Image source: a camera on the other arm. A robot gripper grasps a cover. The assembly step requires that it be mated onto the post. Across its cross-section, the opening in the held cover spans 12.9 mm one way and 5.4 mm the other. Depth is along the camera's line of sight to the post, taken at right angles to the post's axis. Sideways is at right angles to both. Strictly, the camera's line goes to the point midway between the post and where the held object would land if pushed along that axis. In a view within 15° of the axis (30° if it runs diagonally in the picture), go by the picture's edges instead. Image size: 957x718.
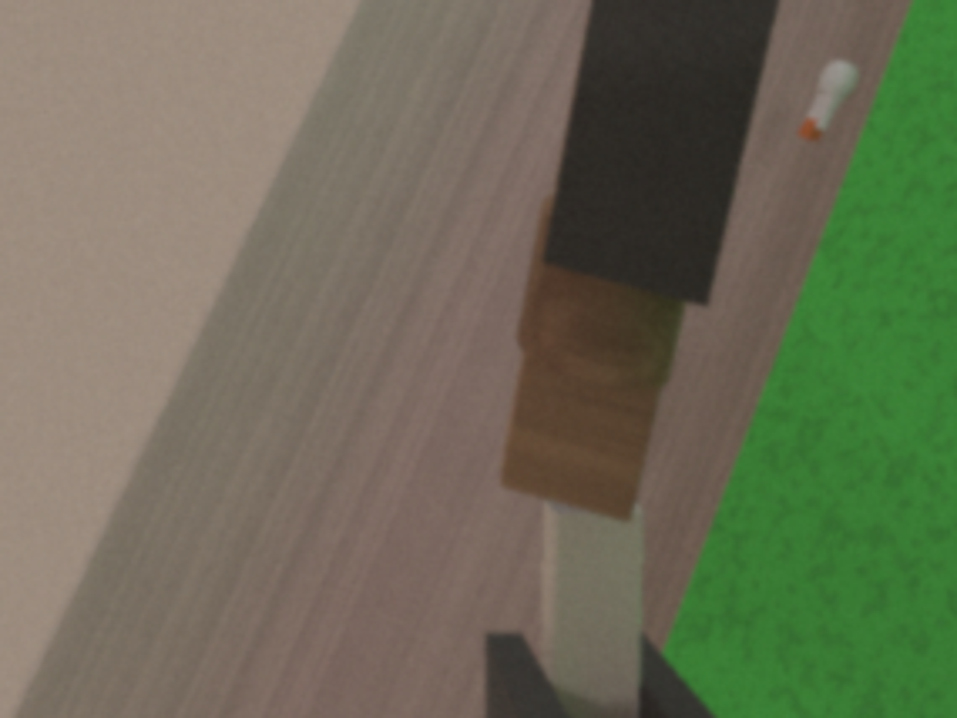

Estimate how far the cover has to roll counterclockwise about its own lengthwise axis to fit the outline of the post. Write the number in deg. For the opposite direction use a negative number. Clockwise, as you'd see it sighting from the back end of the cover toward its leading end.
18
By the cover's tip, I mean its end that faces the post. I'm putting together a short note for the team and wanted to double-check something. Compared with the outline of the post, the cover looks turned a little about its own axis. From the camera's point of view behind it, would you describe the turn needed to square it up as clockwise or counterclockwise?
Counterclockwise
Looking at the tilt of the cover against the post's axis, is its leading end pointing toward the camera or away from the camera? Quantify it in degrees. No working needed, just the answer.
6° away
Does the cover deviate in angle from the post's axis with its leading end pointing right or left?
Left
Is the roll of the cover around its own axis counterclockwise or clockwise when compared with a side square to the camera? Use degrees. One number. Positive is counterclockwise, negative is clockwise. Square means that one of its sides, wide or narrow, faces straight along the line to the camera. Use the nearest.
7
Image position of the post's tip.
(593, 504)
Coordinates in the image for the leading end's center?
(563, 486)
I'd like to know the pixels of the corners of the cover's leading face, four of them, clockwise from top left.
(501, 451), (626, 485), (631, 525), (499, 487)
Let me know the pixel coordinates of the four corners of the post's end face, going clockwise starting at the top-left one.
(542, 496), (631, 496), (645, 513), (554, 513)
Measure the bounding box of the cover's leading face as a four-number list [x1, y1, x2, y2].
[499, 451, 631, 525]
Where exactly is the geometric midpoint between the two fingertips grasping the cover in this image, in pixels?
(630, 247)
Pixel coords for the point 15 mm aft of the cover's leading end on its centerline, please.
(584, 388)
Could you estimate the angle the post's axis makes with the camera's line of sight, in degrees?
65
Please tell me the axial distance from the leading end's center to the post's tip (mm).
2.4
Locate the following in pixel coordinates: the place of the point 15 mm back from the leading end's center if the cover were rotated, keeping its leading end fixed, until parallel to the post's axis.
(566, 380)
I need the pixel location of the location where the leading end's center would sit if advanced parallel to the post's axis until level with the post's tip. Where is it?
(563, 503)
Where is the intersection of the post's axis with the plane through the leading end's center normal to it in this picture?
(593, 487)
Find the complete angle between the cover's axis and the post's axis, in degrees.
11
